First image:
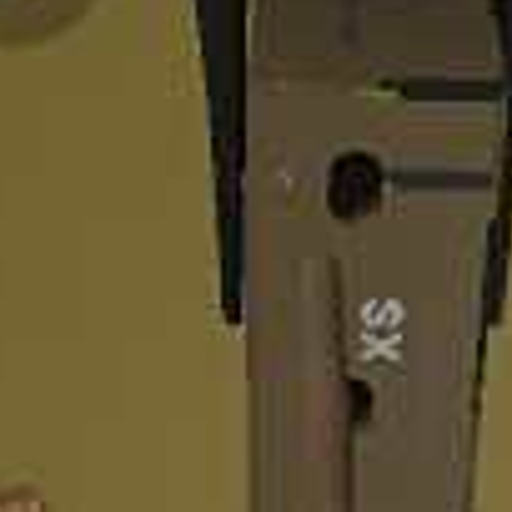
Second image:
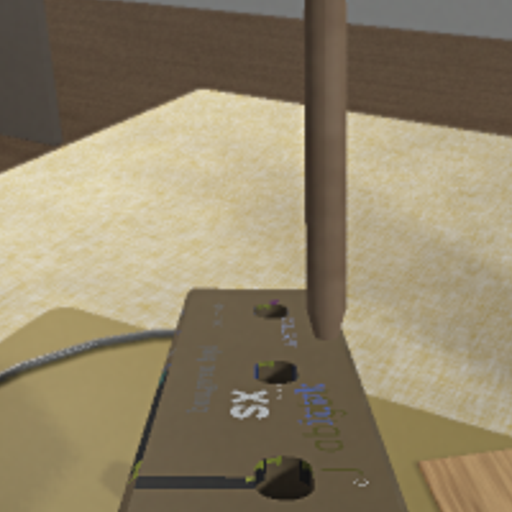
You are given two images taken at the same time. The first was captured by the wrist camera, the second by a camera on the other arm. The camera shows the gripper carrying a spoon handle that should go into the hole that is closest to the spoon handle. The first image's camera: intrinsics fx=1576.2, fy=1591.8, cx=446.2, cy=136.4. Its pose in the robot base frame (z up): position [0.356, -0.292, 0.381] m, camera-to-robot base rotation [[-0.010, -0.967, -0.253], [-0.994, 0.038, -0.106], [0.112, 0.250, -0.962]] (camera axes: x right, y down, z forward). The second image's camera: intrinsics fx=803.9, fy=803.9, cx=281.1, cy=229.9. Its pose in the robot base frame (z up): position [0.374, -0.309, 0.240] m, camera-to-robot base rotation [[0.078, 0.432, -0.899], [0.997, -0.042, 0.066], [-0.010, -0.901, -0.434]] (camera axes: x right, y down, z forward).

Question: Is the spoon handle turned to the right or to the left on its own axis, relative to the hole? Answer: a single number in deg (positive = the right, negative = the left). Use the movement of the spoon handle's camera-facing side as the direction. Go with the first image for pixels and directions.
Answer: 5
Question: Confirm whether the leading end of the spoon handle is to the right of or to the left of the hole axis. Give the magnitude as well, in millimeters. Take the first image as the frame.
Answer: 5 mm left
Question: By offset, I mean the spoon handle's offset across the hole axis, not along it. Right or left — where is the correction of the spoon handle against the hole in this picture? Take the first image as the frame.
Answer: Right
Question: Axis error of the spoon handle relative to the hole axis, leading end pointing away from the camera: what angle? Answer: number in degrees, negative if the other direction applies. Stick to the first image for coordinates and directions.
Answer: 1
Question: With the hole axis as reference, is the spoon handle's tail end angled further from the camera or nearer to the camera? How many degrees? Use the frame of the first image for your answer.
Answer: 1° nearer
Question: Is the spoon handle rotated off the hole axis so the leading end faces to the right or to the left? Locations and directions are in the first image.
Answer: left
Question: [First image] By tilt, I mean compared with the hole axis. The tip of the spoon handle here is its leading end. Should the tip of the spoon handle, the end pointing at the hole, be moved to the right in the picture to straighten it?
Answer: Yes
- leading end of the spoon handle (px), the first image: (318, 268)
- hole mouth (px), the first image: (355, 188)
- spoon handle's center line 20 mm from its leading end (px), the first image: (323, 359)
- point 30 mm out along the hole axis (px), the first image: (357, 314)
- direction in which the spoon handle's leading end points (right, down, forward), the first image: [-0.10, -0.48, 0.87]
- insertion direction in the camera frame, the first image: [-0.06, -0.50, 0.87]
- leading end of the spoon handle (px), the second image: (326, 332)
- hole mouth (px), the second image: (284, 477)
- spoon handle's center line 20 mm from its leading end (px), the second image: (325, 179)
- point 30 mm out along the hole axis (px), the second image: (289, 257)
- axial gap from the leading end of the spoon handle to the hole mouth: 20 mm
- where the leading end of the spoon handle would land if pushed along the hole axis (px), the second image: (321, 477)
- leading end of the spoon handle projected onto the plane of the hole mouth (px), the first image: (320, 187)
